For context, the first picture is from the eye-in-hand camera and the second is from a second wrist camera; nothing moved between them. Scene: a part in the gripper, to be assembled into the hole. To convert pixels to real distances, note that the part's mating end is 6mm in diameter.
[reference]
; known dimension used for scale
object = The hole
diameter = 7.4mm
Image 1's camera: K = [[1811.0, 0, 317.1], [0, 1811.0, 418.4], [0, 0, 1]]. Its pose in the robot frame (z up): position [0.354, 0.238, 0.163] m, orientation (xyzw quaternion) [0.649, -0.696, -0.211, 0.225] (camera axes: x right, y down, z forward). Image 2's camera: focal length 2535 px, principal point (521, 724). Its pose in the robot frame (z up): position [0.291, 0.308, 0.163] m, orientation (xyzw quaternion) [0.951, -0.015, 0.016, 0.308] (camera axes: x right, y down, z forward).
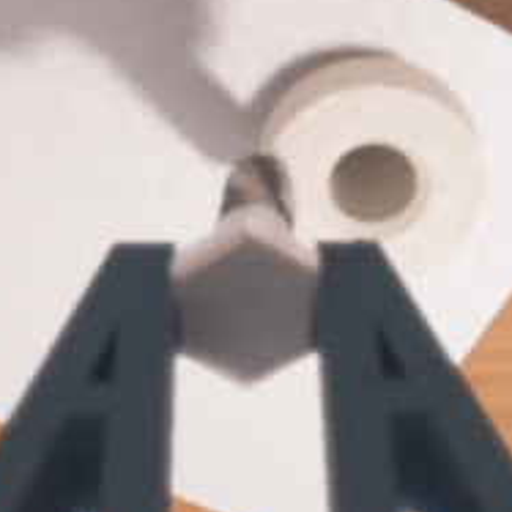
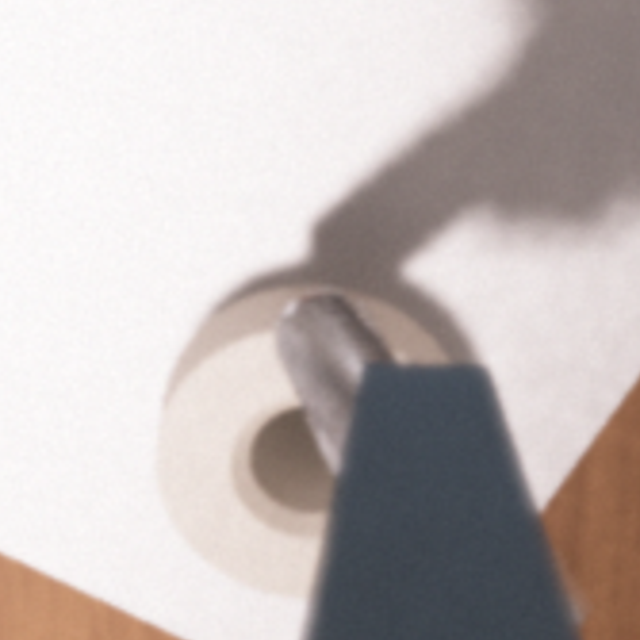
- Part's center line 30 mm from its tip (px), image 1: (246, 301)
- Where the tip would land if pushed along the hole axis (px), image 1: (260, 183)
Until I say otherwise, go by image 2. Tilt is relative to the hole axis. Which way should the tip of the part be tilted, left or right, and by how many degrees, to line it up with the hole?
Right, 14.4 degrees
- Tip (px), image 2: (323, 335)
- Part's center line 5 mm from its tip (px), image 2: (344, 373)
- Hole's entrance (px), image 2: (311, 469)
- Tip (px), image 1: (260, 188)
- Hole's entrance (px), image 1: (373, 190)
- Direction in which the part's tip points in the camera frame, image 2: [-0.29, -0.54, 0.79]
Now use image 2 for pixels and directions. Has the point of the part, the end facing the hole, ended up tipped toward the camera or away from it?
Away from it
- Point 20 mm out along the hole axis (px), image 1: (391, 324)
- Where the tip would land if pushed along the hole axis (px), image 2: (324, 328)
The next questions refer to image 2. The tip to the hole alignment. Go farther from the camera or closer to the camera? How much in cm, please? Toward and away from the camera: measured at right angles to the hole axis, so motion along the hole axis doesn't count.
Farther, 0.9 cm
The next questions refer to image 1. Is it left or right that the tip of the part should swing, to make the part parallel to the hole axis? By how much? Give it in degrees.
Left, 1.2°
